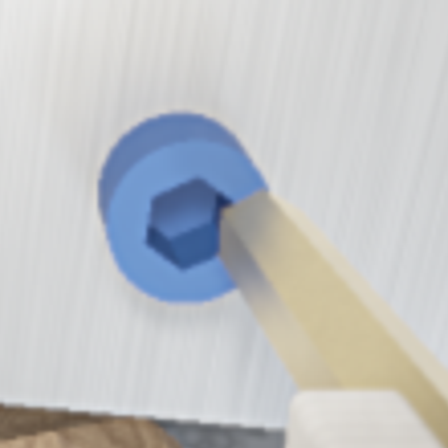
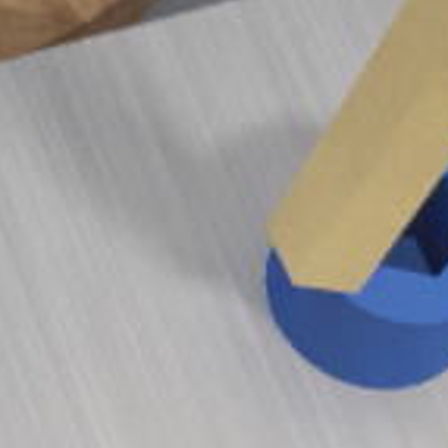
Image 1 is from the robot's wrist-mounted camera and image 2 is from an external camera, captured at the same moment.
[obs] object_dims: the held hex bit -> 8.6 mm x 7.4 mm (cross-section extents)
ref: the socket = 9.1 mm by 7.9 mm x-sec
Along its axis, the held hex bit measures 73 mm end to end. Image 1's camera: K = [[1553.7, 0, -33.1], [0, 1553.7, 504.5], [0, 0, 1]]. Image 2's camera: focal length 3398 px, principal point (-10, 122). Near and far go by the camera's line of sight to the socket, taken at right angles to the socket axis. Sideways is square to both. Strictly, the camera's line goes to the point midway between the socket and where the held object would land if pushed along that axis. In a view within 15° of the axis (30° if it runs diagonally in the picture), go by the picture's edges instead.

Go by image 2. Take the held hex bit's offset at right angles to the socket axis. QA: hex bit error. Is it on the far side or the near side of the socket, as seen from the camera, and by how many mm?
Near side, 4.6 mm
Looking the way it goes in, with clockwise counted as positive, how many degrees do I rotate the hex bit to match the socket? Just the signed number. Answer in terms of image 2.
+5.9
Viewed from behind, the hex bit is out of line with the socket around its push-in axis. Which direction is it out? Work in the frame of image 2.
Counterclockwise
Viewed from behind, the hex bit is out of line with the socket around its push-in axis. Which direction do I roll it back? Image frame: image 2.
Clockwise
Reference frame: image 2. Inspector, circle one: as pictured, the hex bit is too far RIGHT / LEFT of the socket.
Left
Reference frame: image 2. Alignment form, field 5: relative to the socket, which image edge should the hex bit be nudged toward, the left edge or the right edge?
Right edge
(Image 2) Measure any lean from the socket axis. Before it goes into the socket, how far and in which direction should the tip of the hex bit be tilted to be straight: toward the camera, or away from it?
2.2° toward the camera
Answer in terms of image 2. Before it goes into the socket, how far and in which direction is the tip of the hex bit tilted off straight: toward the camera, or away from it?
2.2° away from the camera
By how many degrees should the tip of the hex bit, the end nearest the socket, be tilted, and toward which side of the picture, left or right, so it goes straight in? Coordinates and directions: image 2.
3.3° to the right
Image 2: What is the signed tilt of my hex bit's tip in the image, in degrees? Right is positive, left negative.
-3.3°
